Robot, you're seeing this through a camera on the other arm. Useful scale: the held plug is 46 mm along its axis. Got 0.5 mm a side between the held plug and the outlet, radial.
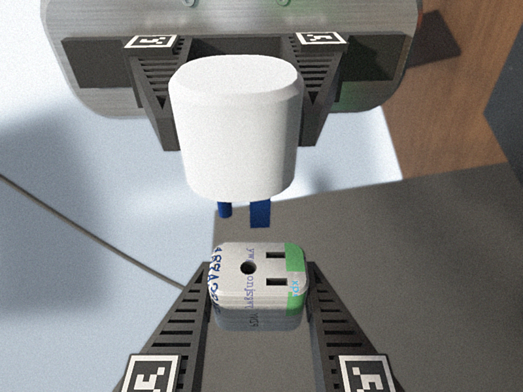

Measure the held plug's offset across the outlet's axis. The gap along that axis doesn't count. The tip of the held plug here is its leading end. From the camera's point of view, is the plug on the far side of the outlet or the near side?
The far side

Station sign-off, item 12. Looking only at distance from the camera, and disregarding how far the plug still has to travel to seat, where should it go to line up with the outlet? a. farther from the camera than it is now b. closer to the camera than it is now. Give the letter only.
b

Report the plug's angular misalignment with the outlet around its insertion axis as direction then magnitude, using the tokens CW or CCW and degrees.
CCW 3.5

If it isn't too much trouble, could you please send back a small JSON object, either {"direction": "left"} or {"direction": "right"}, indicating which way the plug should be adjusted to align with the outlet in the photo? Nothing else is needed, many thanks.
{"direction": "right"}

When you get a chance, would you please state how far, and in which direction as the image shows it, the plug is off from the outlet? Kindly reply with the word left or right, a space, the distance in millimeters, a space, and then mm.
left 7 mm

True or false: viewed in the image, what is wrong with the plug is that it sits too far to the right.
False
